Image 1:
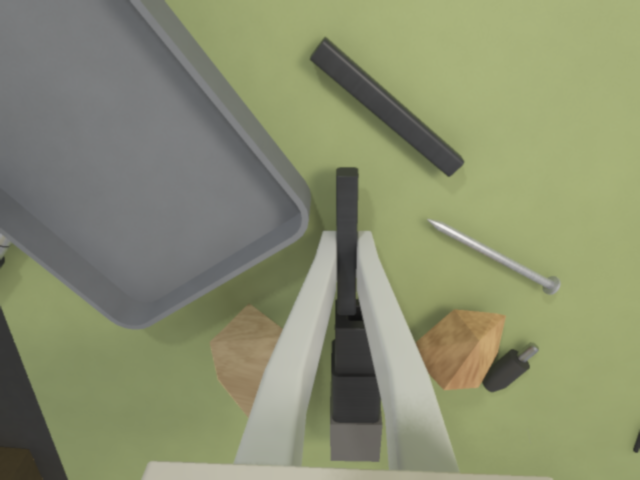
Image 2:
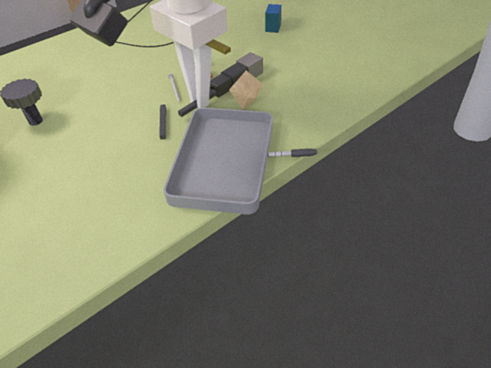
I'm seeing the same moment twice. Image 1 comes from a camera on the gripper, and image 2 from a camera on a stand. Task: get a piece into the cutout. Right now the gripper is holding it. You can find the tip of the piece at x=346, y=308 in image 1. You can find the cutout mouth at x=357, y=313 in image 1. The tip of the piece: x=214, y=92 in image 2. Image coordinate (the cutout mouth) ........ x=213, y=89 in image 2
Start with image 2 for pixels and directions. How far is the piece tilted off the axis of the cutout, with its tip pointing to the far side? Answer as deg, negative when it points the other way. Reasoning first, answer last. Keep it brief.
If it were straight, the piece would be seen about 58° from end-on
It's seen about 57° from end-on
Its tail end leans 58 - 57 = 1° to the near side, so its tip points to the far side
Answer: 1

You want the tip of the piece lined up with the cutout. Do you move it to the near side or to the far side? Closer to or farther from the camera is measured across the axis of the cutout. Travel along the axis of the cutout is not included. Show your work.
Image 2: tip at x=214, y=92, cutout at x=213, y=89
Image 1: tip at x=346, y=308, cutout at x=357, y=313
Let g be the gap along the axis, d the offset away from image 2's camera, and s the offset downward in image 2
s ≈ 3.9 mm
In image 2 it looks -0.1 mm out along the axis: 0.84 g + 0.54 d = -0.1
In image 1 it looks -5.1 mm across the axis (right is positive): 0.7 d - 0.71 s = -5.1
Solving: g = 2.0 mm, d = -3.3 mm
Answer: far side

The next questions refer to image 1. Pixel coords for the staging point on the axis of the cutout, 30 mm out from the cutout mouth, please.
x=359, y=259

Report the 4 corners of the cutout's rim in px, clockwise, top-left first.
x=347, y=306, x=367, y=306, x=368, y=320, x=347, y=320

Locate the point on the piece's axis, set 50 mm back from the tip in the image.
x=347, y=212

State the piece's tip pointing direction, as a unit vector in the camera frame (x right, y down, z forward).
[0.03, 0.83, 0.55]

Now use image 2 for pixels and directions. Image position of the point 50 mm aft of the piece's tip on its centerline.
x=189, y=108

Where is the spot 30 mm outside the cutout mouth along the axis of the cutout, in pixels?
x=198, y=99

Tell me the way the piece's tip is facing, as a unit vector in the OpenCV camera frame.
[0.67, -0.56, 0.49]

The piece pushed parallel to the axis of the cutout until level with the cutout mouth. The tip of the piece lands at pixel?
x=215, y=91

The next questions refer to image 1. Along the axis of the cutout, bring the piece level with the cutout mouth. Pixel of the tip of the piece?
x=346, y=312

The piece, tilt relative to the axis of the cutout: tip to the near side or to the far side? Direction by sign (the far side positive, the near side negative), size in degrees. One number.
0

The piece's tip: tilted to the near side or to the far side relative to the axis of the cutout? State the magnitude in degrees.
0°
